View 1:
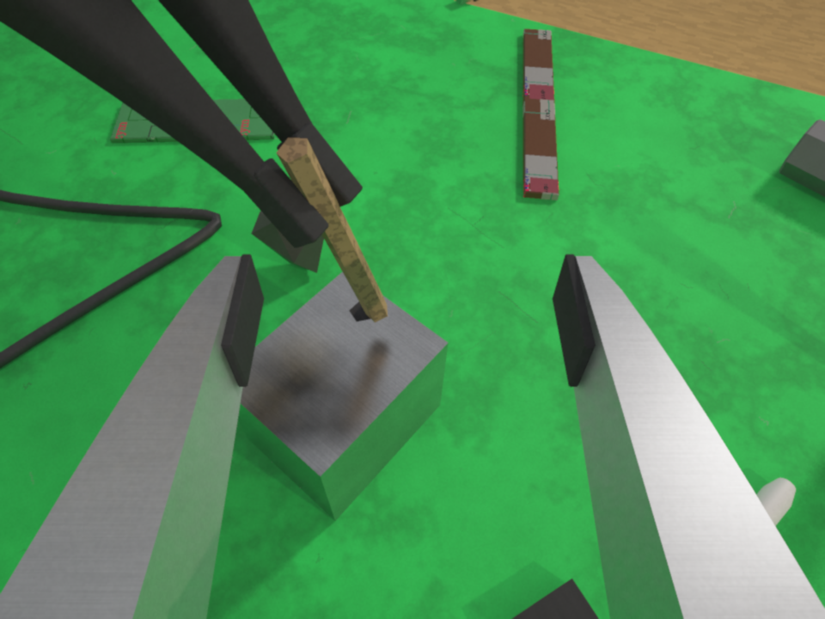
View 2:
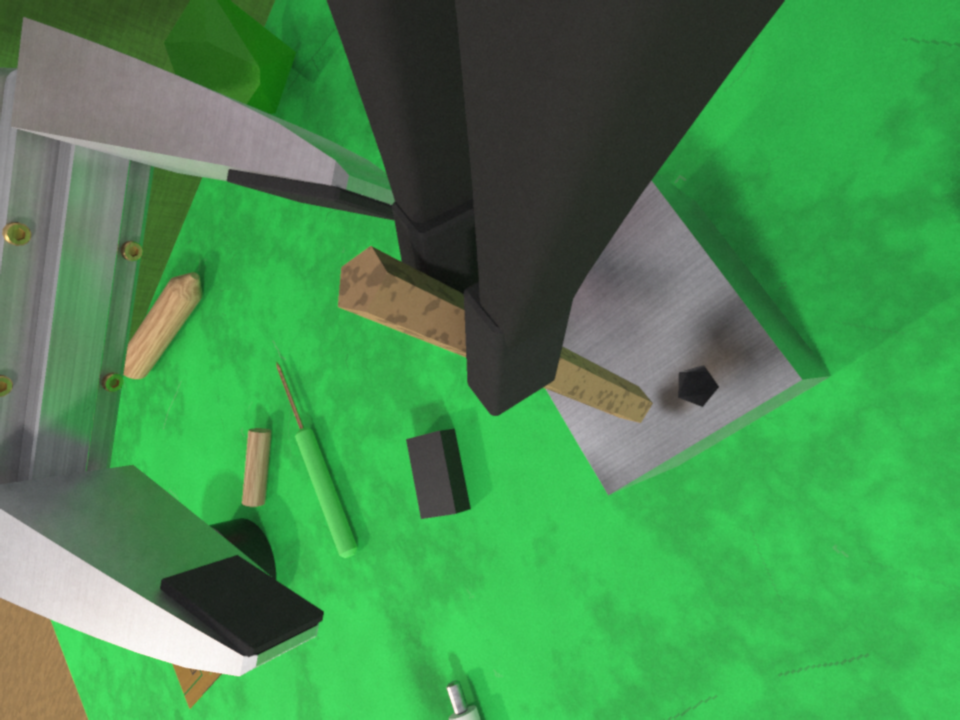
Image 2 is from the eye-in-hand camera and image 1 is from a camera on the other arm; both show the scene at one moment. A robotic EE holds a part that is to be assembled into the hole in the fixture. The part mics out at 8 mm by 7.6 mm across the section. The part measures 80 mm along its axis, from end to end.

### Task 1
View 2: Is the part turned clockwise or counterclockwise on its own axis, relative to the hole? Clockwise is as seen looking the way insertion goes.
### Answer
counterclockwise
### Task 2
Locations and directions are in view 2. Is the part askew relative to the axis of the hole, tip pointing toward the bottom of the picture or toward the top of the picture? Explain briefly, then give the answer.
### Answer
Tip at [634, 405]
50 mm back along its center line: [507, 347]
If it were straight, that would be at [508, 423]
The difference has a component of 75.4 px toward the top of the picture
At about 6.66 px/mm, that's 75.4 / 6.66 = 11.3 mm
Its back end leans asin(11.3 / 50) = 13° that way, so its tip points toward the bottom of the picture
So: down
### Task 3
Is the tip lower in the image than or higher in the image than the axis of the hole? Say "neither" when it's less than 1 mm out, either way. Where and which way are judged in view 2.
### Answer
lower
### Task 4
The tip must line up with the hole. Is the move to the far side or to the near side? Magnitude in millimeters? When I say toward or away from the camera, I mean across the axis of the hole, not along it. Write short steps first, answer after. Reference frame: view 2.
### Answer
View 2: tip at [634, 405], hole at [696, 385]
View 1: tip at [377, 311], hole at [362, 311]
Let g be the gap along the axis, d the offset away from view 2's camera, and s the offset downward in view 2
s ≈ 2.6 mm
In view 2 it looks 13.0 mm out along the axis: 0.28 g + 0.96 d - 0.03 s = 13.0
In view 1 it looks -0.6 mm out along the axis: 0.55 g - 0.8 d + 0.24 s = -0.6
Solving: g = 12.4 mm, d = 10.0 mm
So: near side, 10.0 mm
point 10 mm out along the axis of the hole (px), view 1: [360, 296]
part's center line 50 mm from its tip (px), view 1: [333, 226]
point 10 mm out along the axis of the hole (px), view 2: [682, 387]
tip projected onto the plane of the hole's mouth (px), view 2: [654, 402]
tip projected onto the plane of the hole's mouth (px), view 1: [378, 330]
